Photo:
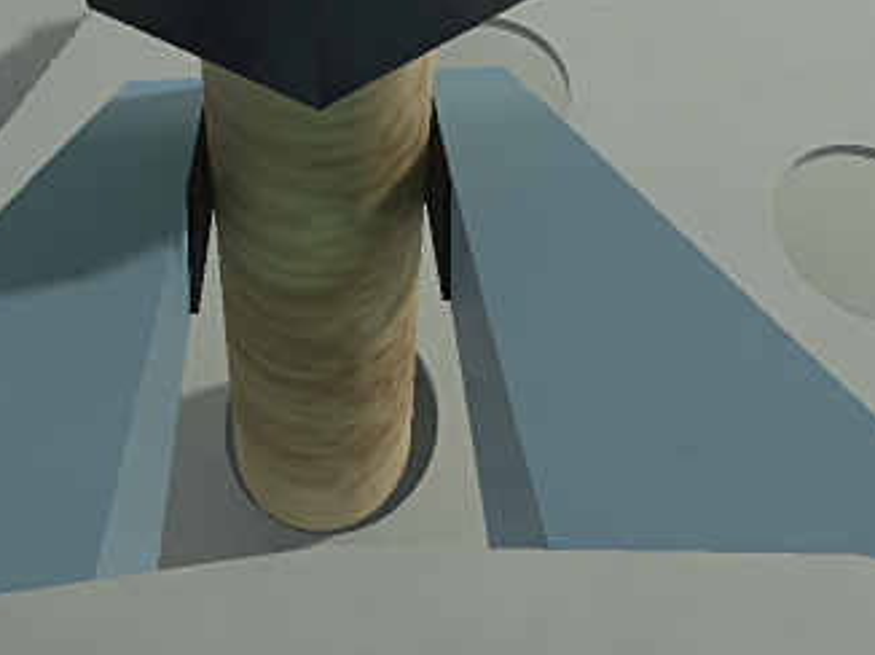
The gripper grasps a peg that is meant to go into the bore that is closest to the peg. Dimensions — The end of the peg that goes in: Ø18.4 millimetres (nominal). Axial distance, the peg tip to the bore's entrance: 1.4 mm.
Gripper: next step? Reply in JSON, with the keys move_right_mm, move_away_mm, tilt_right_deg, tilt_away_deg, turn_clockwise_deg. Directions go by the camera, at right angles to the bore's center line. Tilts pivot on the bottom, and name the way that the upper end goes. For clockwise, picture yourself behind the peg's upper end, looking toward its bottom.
{"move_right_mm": 1.0, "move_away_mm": 2.5, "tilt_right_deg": -1, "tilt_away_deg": -1, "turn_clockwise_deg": 0}

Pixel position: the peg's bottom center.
(323, 435)

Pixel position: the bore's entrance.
(331, 416)

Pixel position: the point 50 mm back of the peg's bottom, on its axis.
(319, 151)

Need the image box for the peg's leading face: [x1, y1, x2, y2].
[236, 349, 409, 530]

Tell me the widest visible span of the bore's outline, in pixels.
225 px

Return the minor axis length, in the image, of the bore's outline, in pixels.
211 px

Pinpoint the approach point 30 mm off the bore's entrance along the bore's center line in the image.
(325, 267)

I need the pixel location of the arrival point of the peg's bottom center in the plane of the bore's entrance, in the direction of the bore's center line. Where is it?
(323, 441)

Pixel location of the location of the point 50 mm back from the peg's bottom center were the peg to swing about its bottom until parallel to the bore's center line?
(309, 160)
